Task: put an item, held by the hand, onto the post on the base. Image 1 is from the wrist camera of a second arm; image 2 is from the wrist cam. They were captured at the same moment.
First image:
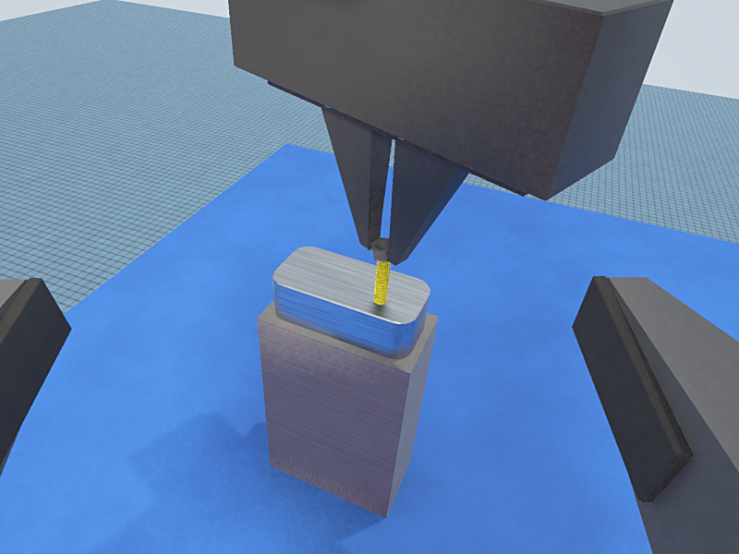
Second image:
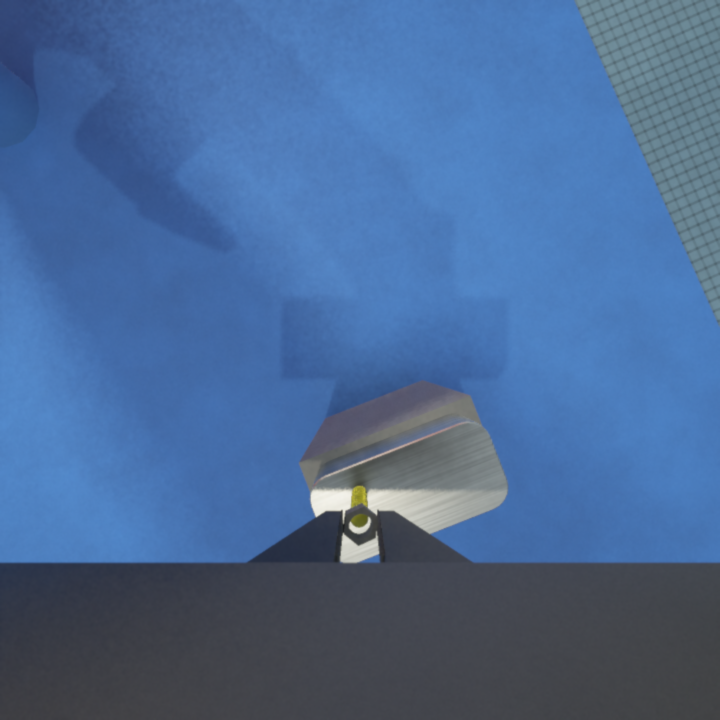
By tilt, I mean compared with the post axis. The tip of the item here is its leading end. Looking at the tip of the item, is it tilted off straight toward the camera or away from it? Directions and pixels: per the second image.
Away

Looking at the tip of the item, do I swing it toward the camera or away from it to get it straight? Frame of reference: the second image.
Toward
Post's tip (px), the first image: (384, 259)
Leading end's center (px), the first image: (384, 254)
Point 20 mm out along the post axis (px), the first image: (388, 218)
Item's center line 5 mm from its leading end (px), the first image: (383, 244)
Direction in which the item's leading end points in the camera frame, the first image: [0.12, 0.77, 0.62]
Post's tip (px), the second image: (359, 518)
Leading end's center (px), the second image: (359, 521)
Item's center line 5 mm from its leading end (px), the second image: (361, 526)
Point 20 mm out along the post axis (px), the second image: (359, 550)
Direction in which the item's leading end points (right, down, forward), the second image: [-0.11, 0.14, 0.98]
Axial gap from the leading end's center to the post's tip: 2.6 mm
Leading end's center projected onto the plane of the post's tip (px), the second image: (359, 518)
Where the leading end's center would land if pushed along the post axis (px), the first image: (383, 259)
